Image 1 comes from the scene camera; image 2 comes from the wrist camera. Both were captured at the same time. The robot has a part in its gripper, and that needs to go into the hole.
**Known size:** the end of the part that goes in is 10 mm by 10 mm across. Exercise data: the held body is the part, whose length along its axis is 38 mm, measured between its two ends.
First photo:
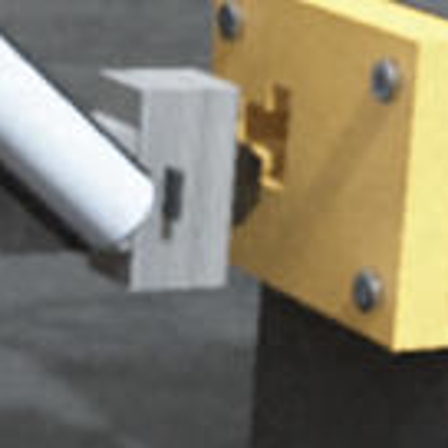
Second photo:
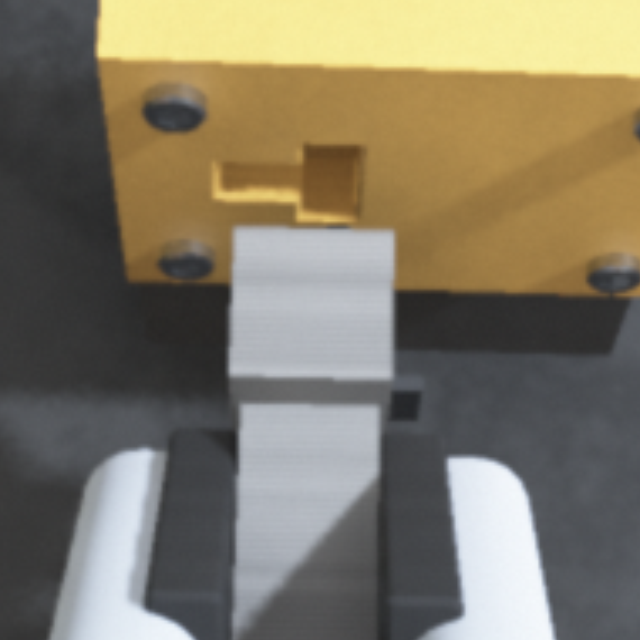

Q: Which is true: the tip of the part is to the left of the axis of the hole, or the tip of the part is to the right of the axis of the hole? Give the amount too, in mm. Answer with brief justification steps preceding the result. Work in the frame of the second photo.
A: Leading end at (313, 239), hole at (288, 183)
Gap along the axis ≈ 2.4 mm
Pushed straight in, it lands at (314, 213)
Its miss has a component of 26.4 px to the right
Scale that way ≈ 11.96 px/mm
Offset = 26.4 / 11.96 = 2.2 mm
Final answer: Right, 2.2 mm
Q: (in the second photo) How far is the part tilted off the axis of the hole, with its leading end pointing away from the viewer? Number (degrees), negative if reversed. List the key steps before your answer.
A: If it were straight, the part would be seen about 61° from end-on
It's seen about 60° from end-on
Its rear end leans 61 - 60 = 1° toward the viewer, so its leading end points away from the viewer
Final answer: 1
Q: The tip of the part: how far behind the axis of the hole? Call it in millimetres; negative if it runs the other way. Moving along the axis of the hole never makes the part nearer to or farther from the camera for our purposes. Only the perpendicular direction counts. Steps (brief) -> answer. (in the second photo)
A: The second photo: leading end at (313, 239), hole at (288, 183)
The first photo: leading end at (251, 175), hole at (263, 130)
Let g be the gap along the axis, d the offset away from the second photo's camera, and s the offset to the right in the second photo
s ≈ 2.2 mm
In the second photo it looks 4.6 mm out along the axis: 0.86 g + 0.5 d = 4.6
In the first photo it looks 5.3 mm across the axis (down is positive): 0.97 d + 0.22 s = 5.3
Solving: g = 2.5 mm, d = 5.0 mm
Final answer: 5.0
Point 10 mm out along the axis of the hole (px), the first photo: (191, 134)
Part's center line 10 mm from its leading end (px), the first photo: (179, 178)
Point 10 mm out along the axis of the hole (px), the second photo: (285, 291)
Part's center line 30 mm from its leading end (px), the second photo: (306, 572)
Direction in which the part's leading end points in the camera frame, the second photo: [0.02, -0.93, 0.36]
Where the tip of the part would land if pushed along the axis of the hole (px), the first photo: (269, 174)
